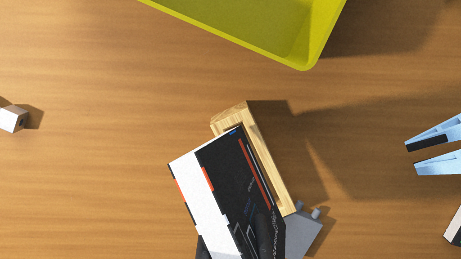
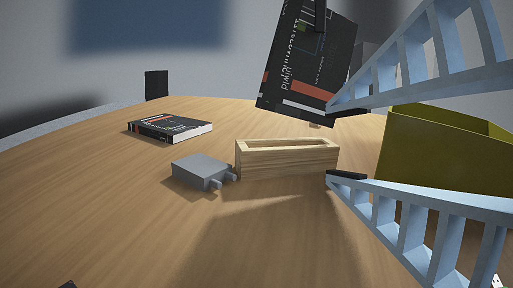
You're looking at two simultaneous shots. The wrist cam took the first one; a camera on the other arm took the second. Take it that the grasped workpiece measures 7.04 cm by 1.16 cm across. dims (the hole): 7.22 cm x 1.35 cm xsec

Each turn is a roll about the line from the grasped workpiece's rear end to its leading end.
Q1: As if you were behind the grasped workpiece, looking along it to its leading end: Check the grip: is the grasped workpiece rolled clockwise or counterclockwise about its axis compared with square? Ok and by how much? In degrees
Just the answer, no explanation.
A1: Counterclockwise, 22.6°
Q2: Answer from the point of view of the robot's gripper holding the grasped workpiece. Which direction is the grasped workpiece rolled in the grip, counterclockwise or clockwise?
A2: Counterclockwise
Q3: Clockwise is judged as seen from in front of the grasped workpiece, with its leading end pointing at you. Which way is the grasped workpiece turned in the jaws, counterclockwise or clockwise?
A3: Clockwise
